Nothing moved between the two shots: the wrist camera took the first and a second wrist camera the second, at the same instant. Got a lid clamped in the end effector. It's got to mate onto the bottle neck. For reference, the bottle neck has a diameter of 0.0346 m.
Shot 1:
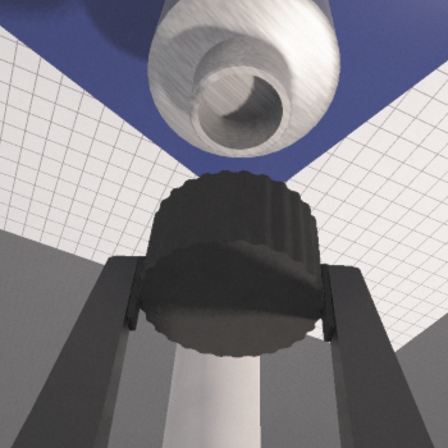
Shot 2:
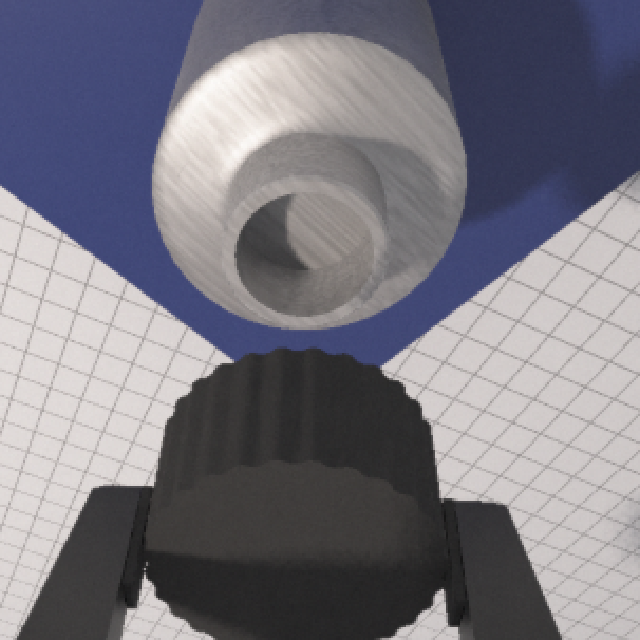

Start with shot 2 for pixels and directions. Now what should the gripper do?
It's lined up and straight, so push it straight on.

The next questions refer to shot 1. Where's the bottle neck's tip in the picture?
(239, 113)

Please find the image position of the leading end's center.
(233, 236)

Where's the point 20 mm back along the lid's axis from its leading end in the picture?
(229, 295)

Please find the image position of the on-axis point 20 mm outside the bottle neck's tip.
(238, 148)

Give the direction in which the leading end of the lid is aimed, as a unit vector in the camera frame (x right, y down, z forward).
[0.11, -0.73, 0.67]

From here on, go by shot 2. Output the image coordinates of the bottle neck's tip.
(303, 258)

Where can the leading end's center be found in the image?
(295, 457)

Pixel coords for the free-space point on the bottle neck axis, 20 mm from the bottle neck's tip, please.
(301, 314)

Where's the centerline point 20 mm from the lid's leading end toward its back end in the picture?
(293, 553)

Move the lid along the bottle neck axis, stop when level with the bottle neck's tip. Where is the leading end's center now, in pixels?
(303, 256)

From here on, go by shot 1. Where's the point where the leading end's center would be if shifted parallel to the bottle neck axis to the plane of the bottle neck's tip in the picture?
(240, 114)
